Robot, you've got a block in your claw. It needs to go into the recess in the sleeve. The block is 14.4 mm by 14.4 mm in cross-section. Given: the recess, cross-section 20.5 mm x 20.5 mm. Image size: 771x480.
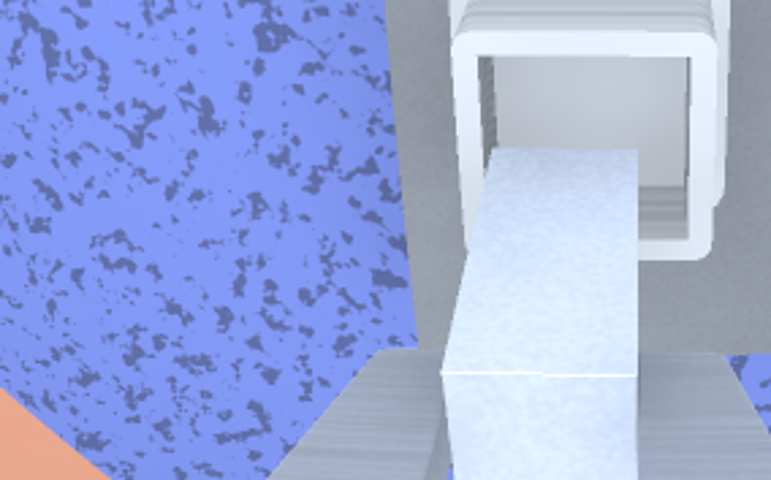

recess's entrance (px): (585, 151)
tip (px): (567, 211)
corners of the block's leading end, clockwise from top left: (492, 147), (638, 148), (638, 270), (500, 269)
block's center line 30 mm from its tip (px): (547, 399)
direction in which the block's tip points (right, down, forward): [0.00, -0.39, 0.92]
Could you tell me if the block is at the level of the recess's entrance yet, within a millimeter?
yes
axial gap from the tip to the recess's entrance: 0.5 mm
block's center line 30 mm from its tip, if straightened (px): (546, 398)
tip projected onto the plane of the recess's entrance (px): (567, 208)
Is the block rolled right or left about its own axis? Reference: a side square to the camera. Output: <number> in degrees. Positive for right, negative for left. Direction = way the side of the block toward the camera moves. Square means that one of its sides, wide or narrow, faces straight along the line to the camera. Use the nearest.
-7
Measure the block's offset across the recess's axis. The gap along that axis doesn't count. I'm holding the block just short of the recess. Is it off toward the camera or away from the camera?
It's off away from the camera.
